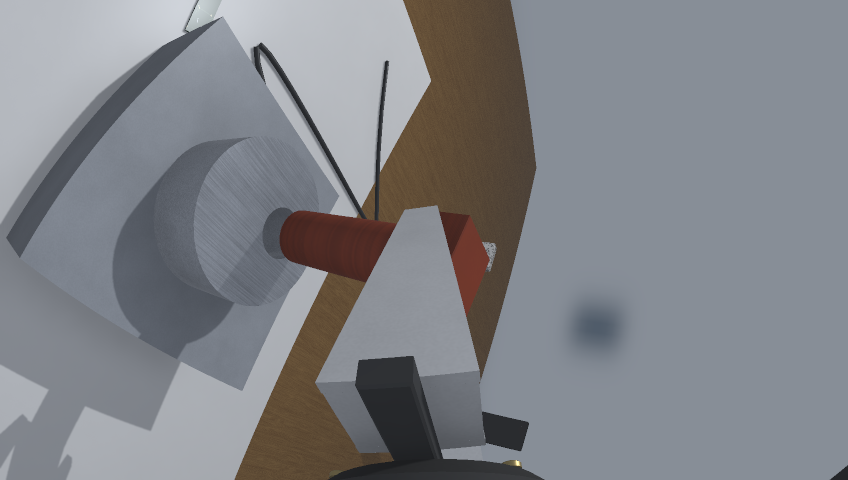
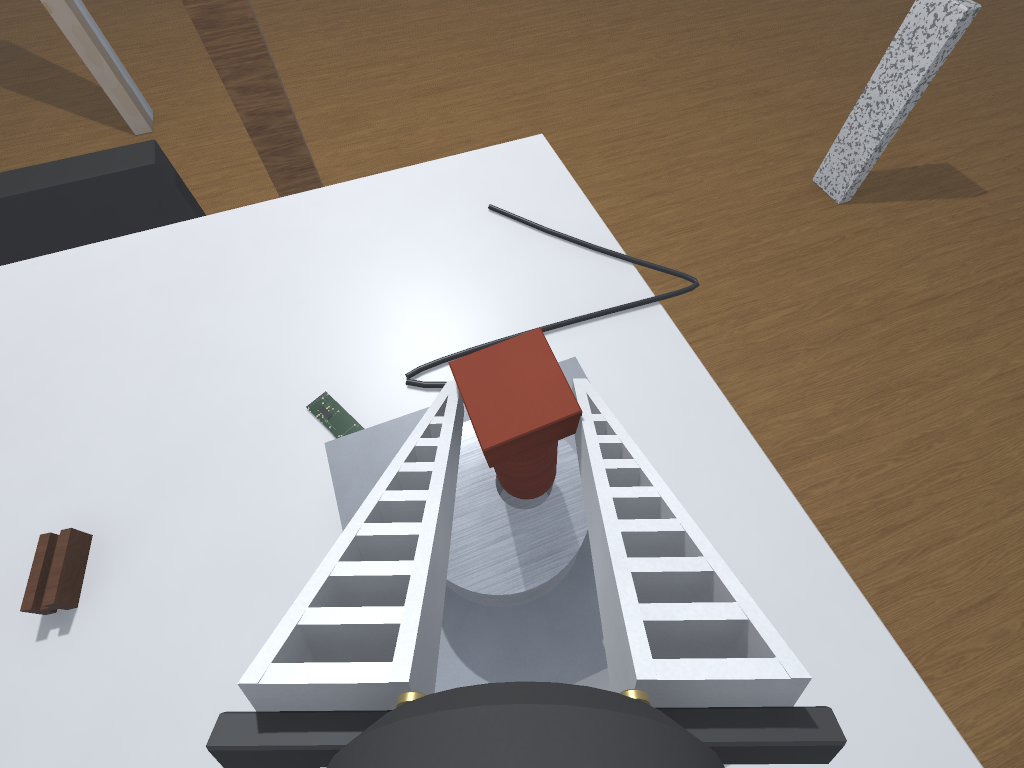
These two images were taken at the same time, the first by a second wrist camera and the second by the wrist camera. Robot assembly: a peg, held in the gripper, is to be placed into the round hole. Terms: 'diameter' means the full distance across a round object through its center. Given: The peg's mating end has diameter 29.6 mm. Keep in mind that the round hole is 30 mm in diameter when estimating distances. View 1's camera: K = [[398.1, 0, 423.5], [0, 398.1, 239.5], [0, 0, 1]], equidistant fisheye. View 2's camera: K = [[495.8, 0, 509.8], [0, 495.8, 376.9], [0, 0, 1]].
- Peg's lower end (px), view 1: [300, 236]
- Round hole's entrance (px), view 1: [281, 233]
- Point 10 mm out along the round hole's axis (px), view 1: [293, 235]
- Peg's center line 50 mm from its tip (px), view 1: [367, 250]
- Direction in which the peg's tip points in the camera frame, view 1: [-0.84, -0.14, 0.53]
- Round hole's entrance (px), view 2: [524, 480]
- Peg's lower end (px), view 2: [526, 469]
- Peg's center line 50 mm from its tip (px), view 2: [521, 438]
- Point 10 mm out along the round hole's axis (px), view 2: [524, 473]
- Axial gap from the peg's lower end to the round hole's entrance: 14.0 mm
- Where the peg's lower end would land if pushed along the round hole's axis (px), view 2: [526, 479]
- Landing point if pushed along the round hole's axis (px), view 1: [283, 234]
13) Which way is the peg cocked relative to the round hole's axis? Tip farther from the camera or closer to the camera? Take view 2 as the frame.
Farther
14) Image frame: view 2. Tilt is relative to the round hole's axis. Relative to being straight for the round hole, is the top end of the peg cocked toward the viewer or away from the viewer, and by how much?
Toward the viewer, 7°
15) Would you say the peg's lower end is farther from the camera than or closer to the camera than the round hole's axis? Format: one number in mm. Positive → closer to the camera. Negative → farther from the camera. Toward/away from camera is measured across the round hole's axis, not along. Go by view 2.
-0.9
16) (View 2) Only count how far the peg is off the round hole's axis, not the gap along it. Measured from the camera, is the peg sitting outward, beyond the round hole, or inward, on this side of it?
Outward
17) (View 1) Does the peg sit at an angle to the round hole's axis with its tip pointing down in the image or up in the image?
Up
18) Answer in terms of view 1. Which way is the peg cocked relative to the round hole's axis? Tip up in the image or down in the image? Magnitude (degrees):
Up, 2°
